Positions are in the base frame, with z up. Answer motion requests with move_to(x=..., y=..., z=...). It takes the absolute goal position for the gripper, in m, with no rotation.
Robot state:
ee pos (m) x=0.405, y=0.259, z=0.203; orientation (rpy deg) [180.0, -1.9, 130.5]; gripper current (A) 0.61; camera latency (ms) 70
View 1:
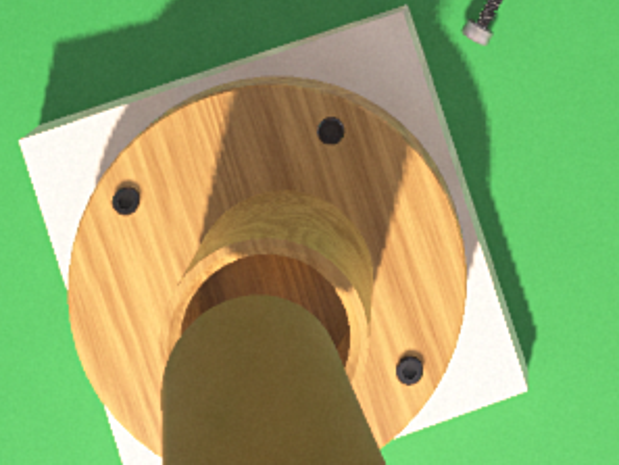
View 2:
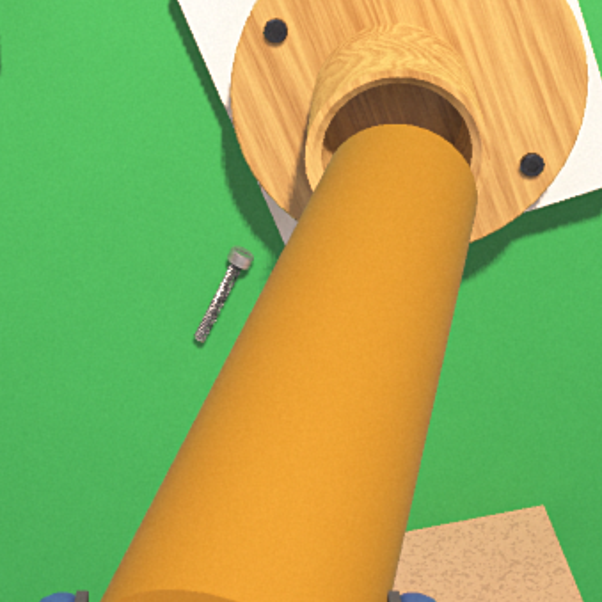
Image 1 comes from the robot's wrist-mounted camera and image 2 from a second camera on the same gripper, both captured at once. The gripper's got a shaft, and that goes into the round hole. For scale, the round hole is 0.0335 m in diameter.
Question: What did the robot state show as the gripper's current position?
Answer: x=0.405, y=0.259, z=0.203
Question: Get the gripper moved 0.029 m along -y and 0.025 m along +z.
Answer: move_to(x=0.405, y=0.230, z=0.228)
